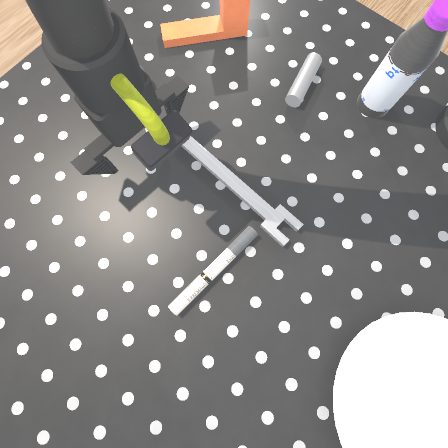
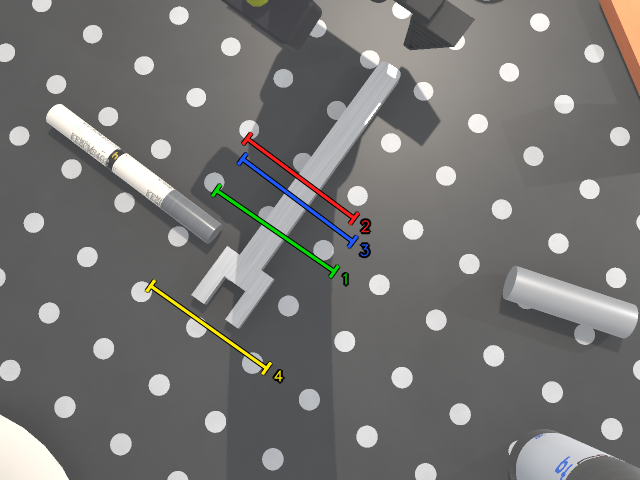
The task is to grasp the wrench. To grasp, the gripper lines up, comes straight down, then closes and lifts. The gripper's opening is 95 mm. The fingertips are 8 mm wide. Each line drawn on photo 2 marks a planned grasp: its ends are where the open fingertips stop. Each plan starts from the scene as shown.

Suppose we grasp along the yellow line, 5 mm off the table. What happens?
The fingers miss it, and close on air.

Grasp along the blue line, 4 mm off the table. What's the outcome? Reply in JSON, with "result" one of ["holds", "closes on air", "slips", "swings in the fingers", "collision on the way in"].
{"result": "holds"}

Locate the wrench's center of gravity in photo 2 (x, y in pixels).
(298, 198)
